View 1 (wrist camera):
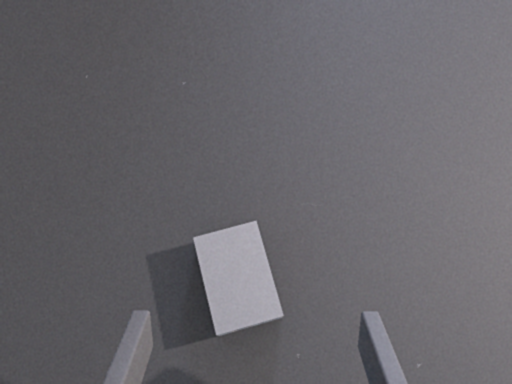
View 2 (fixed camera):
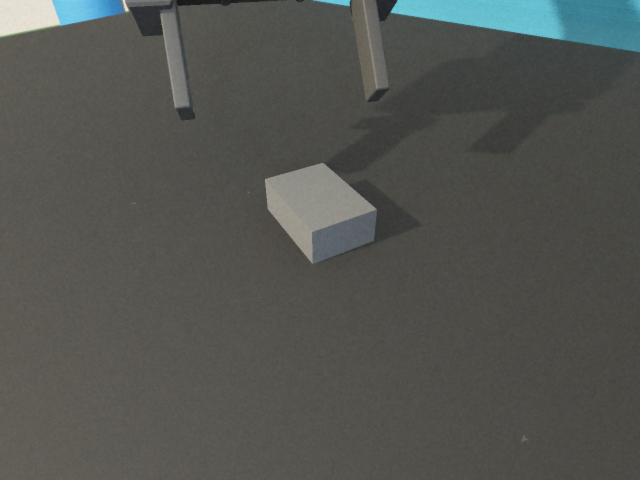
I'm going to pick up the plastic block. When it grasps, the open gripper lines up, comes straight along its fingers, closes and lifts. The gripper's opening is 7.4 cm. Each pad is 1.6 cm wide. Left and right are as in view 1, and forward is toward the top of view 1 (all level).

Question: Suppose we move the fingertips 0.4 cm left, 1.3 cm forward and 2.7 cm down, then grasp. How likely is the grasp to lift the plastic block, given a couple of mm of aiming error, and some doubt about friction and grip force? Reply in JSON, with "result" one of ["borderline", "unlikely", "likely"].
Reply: {"result": "borderline"}

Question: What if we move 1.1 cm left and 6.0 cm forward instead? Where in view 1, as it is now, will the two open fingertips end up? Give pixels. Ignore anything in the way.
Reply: (136, 171) and (321, 172)

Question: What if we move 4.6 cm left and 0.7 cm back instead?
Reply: (18, 349) and (228, 350)
